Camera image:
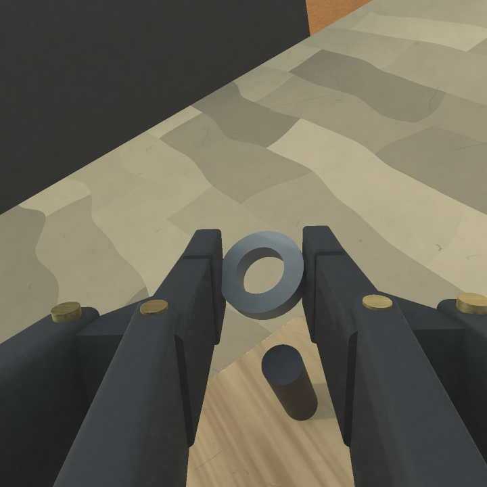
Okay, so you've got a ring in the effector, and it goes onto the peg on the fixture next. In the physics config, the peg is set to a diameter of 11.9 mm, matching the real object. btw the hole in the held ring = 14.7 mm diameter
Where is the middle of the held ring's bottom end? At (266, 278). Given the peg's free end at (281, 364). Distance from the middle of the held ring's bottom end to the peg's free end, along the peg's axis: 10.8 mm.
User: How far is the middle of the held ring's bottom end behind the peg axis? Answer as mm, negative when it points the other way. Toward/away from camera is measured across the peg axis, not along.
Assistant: 22

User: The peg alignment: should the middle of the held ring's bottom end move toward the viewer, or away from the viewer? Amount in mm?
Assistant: Toward, 22 mm

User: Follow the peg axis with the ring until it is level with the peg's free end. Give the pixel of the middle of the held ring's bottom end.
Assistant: (274, 297)

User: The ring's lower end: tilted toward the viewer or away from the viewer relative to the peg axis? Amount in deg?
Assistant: Away, 8 degrees

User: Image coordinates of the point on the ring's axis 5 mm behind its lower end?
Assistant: (261, 271)

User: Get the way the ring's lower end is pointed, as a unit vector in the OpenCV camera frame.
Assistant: [0.36, 0.48, 0.80]

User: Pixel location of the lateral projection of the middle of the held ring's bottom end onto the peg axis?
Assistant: (273, 347)

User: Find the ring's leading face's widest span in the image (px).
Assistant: 85 px

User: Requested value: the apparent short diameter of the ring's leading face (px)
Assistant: 74 px

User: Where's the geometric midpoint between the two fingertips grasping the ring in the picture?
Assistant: (262, 268)

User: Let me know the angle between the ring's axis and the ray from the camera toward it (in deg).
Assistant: 30 degrees

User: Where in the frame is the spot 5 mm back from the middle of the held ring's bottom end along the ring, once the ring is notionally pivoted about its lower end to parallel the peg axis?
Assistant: (262, 268)
